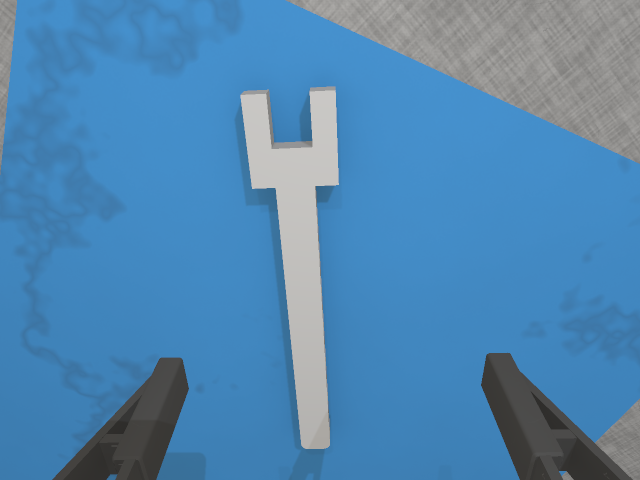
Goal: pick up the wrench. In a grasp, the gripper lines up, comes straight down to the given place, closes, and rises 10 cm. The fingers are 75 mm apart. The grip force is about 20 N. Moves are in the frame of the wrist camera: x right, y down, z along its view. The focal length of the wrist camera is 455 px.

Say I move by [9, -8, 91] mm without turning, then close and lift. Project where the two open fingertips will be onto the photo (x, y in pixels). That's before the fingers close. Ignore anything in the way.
[265, 295] and [430, 293]

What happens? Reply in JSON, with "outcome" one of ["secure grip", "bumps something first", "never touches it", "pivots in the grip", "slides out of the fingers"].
{"outcome": "secure grip"}

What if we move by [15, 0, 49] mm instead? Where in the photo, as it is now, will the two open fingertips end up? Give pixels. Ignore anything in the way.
[266, 333] and [475, 330]

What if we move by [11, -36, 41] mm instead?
[253, 233] and [471, 228]

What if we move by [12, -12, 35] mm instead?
[251, 305] and [480, 301]

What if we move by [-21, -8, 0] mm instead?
[102, 342] and [397, 338]
